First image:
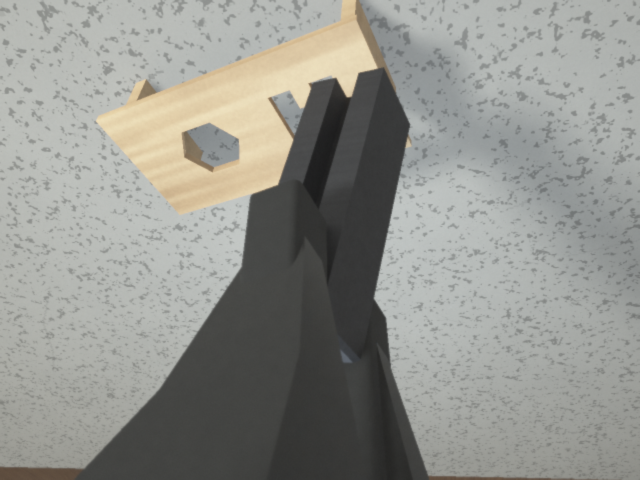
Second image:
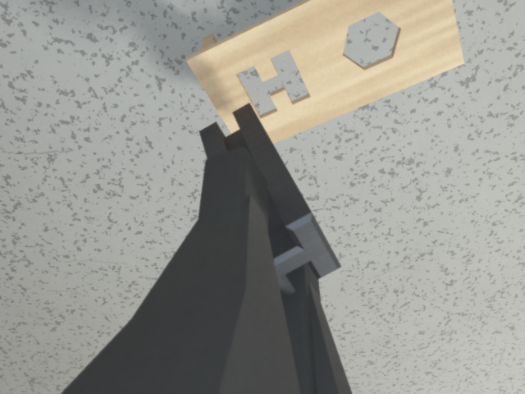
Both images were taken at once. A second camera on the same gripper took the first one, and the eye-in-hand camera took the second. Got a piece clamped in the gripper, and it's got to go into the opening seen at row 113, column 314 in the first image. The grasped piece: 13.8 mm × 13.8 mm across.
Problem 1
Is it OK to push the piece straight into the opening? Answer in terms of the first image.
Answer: No. Tilt the piece's tail end 9 degrees right and 9 degrees towards the camera, pivoting on its leading end. Move the piece 9.2 mm left and 9.9 mm away from the camera. Then slide it straight in.
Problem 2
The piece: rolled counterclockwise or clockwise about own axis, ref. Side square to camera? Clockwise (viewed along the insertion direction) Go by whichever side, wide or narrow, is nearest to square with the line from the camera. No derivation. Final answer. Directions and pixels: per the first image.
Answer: Counterclockwise
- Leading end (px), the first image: (363, 100)
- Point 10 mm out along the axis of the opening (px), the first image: (310, 145)
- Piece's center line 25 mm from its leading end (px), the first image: (333, 210)
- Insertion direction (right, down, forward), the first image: [0.07, -0.75, 0.65]
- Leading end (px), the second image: (236, 137)
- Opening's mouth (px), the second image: (274, 85)
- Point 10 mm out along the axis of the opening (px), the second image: (277, 107)
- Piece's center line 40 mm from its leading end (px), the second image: (279, 233)
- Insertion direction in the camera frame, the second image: [-0.07, -0.66, 0.75]
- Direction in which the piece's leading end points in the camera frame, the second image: [-0.23, -0.53, 0.82]
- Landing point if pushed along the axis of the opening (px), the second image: (236, 120)
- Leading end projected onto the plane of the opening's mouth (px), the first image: (364, 75)
